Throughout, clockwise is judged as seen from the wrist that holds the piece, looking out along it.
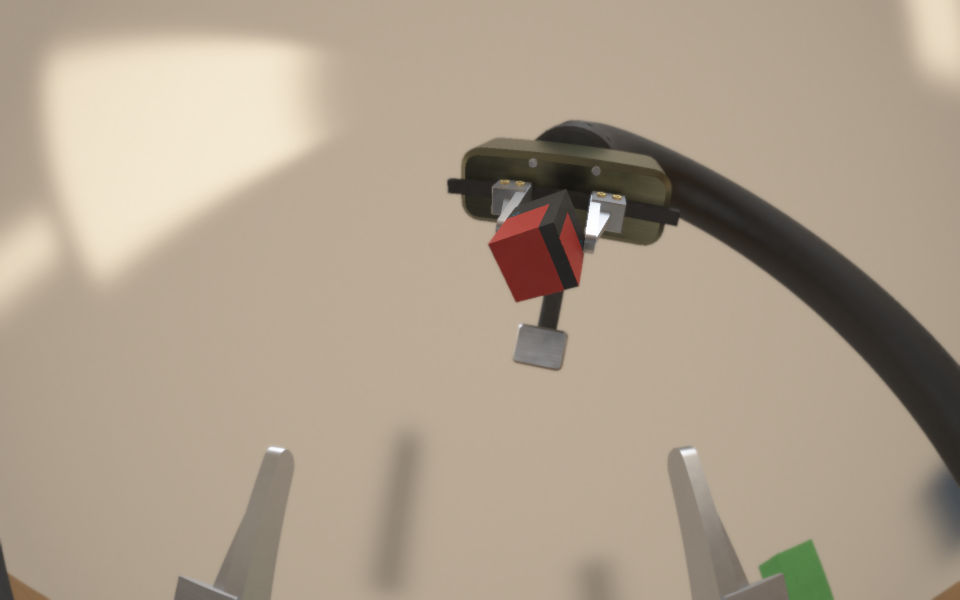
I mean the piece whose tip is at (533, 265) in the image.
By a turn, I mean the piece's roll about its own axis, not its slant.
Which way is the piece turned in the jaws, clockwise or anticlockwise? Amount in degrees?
Clockwise, 27 degrees
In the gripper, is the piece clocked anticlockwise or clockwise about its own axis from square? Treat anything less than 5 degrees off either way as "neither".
Clockwise
